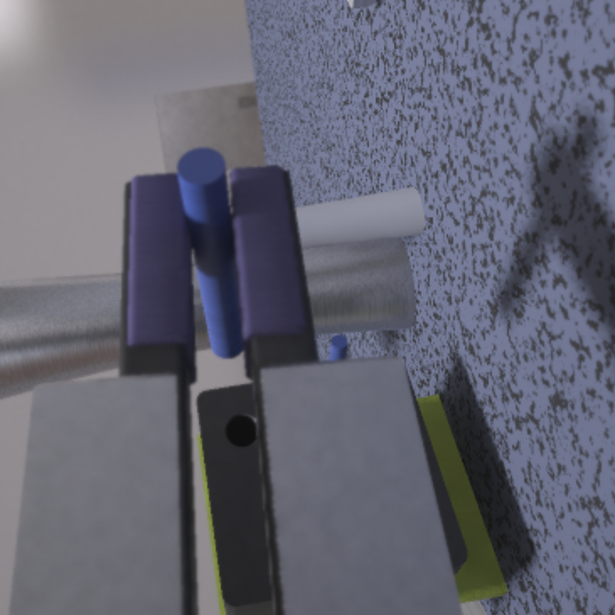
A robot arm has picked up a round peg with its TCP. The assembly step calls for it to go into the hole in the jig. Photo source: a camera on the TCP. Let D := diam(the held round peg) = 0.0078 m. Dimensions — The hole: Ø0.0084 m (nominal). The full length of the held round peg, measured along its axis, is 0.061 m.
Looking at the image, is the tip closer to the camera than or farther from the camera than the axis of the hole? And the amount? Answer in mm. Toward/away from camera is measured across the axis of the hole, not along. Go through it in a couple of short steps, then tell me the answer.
Tip at (228, 343), hole at (242, 430)
Gap along the axis ≈ 40.8 mm
Pushed straight in, it lands at (234, 417)
Its miss has a component of 13.4 px farther from the camera
Scale that way ≈ 3.66 px/mm
Offset = 13.4 / 3.66 = 3.7 mm
So: farther, 3.7 mm

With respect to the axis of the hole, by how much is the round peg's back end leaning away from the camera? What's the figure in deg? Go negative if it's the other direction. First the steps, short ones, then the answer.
Tip at (228, 343)
50 mm back along its center line: (207, 208)
If it were straight, that would be at (216, 203)
The difference has a component of 4.4 px closer to the camera
At about 4.53 px/mm, that's 4.4 / 4.53 = 1.0 mm
Its back end leans asin(1.0 / 50) = 1° that way, so its tip points farther from the camera
So: -1

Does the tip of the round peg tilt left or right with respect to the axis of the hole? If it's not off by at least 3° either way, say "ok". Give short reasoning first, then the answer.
Tip at (228, 343)
50 mm back along its center line: (207, 208)
If it were straight, that would be at (216, 203)
The difference has a component of 9.4 px left
At about 5.82 px/mm, that's 9.4 / 5.82 = 1.6 mm
Its back end leans asin(1.6 / 50) = 2° that way, so its tip points right
So: ok
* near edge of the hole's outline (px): (243, 446)
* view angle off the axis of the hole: 22°
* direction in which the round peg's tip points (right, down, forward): [0.07, 0.62, 0.78]
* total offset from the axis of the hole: 4.2 mm
